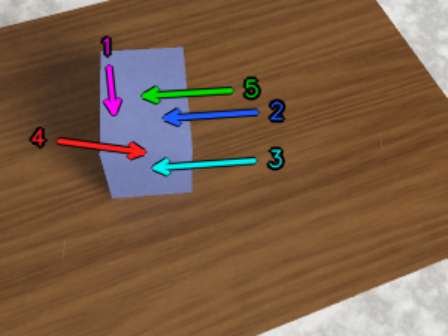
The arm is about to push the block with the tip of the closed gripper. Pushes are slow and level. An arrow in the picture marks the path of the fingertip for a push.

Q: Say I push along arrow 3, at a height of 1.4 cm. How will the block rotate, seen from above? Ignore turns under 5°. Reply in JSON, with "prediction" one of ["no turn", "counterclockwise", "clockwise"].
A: {"prediction": "clockwise"}
